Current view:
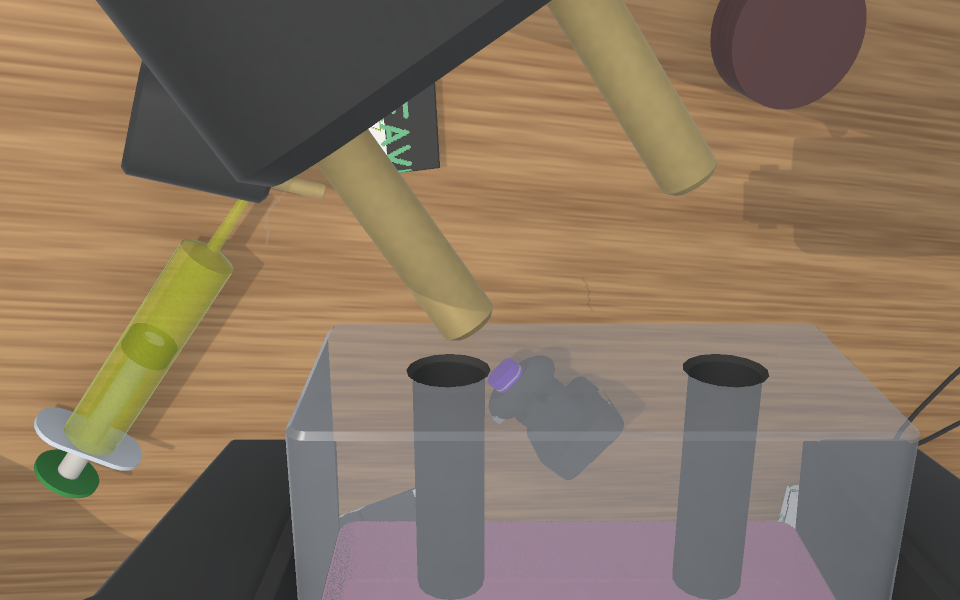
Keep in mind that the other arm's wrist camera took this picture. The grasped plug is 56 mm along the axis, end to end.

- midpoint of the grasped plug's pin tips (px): (580, 255)
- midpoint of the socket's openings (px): (587, 369)
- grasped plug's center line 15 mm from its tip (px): (464, 80)
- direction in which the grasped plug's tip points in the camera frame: [0.56, 0.78, 0.29]
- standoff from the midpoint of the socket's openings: 6.4 mm
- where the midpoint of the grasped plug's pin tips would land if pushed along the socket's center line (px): (577, 337)
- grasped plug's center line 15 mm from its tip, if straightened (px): (588, 41)
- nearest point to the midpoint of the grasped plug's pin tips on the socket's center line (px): (590, 281)
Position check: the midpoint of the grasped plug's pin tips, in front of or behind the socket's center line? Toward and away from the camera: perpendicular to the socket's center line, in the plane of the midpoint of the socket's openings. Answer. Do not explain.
behind
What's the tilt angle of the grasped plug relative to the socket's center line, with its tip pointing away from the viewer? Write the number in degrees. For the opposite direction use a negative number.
6
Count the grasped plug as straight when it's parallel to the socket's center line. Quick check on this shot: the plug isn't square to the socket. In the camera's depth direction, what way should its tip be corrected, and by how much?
Toward the camera, 6°
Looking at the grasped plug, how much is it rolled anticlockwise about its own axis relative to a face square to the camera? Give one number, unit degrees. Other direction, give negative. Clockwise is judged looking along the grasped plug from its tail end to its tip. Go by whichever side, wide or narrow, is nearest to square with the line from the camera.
-1
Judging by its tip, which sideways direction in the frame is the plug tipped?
Right
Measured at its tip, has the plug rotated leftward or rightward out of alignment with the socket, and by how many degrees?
Rightward, 33°
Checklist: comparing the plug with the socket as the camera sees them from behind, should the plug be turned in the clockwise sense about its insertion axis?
Yes
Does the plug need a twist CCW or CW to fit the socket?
It needs a 4° twist CW.
